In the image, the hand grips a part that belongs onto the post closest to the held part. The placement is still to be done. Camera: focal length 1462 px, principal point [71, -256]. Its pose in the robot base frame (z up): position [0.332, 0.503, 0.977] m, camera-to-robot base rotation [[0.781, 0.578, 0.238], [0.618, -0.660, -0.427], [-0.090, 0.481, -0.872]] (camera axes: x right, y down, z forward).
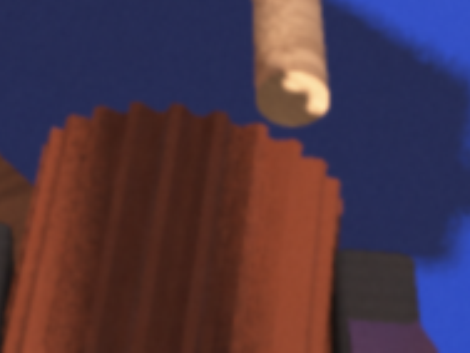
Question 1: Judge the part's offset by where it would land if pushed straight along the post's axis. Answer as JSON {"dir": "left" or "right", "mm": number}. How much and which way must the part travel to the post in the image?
{"dir": "right", "mm": 9.7}

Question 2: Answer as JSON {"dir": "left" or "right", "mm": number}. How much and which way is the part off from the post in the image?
{"dir": "left", "mm": 9.7}

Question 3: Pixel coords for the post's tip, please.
[292, 99]

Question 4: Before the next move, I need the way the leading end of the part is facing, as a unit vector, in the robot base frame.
[-0.12, 0.33, -0.94]

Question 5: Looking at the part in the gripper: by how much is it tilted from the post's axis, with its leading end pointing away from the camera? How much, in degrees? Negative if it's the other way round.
-18.9

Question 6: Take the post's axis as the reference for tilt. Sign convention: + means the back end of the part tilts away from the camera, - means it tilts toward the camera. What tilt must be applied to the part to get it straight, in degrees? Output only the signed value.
-18.9

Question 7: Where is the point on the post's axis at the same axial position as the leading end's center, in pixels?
[297, 180]

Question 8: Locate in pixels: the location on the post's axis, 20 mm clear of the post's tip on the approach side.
[302, 260]

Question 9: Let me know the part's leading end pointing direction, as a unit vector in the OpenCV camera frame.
[0.19, -0.73, 0.65]

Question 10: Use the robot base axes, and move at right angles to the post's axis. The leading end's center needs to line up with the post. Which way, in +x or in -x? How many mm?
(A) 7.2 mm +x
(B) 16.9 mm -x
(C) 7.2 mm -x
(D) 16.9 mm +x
A

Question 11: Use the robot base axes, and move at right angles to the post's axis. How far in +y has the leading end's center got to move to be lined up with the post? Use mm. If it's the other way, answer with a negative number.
6.5

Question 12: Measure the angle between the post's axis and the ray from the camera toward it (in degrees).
42.3

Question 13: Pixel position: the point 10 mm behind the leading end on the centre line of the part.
[174, 284]

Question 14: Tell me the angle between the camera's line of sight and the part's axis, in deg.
64.7

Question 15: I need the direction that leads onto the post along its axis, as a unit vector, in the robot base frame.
[0.00, 0.00, -1.00]

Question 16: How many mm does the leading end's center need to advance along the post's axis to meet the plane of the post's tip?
10.7 mm

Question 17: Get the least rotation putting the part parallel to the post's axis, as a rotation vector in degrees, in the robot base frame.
[-19, -7, 0]

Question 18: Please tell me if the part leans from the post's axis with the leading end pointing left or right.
right
